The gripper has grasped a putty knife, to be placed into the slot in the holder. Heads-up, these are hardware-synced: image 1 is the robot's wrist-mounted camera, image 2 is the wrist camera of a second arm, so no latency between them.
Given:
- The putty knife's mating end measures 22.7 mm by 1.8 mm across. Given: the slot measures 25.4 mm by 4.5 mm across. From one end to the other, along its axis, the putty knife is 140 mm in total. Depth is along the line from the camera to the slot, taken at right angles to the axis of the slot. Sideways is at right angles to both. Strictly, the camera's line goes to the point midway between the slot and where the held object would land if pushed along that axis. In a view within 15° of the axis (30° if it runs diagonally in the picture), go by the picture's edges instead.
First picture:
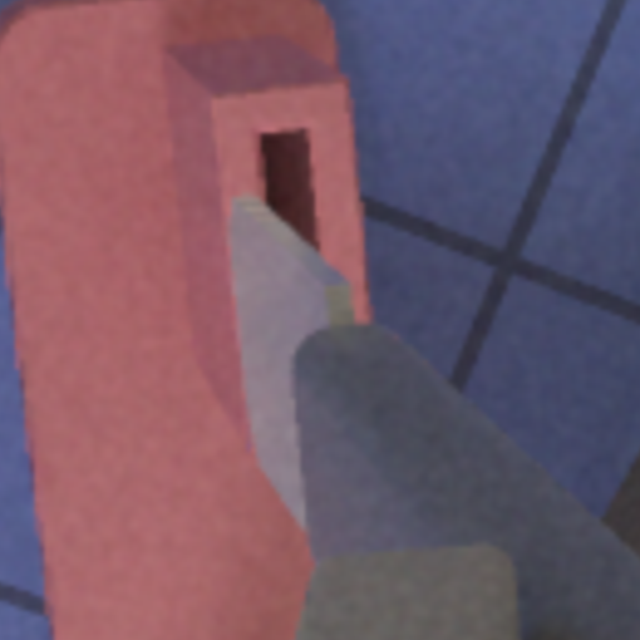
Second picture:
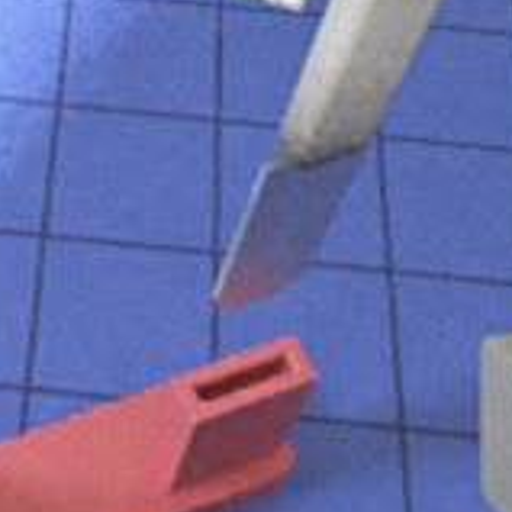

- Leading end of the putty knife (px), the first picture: [242, 314]
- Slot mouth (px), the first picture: [298, 267]
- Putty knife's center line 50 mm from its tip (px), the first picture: [342, 433]
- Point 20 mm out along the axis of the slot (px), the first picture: [330, 304]
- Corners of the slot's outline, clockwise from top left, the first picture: [260, 134], [308, 129], [335, 397], [288, 403]
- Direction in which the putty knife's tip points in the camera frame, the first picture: [-0.19, -0.19, 0.96]
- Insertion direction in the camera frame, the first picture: [-0.17, -0.20, 0.97]
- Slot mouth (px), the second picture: [245, 377]
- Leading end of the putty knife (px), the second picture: [252, 300]
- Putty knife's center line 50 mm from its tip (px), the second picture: [312, 165]
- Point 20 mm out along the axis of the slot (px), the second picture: [264, 336]
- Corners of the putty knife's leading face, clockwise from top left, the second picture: [223, 308], [279, 289], [280, 292], [224, 312]
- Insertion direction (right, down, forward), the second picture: [-0.03, 0.51, 0.86]
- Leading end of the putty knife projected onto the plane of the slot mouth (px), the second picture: [232, 349]
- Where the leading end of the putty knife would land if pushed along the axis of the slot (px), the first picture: [211, 271]
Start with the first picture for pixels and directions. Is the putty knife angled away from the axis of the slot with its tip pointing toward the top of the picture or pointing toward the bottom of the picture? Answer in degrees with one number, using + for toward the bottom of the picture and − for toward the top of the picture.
0
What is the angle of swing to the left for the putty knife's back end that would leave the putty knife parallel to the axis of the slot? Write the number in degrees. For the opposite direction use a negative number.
+1
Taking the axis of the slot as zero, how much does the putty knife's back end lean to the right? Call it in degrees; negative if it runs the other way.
+1
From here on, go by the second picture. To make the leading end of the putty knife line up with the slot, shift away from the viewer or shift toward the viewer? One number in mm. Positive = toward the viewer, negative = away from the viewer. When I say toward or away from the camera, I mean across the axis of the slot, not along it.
+5.8
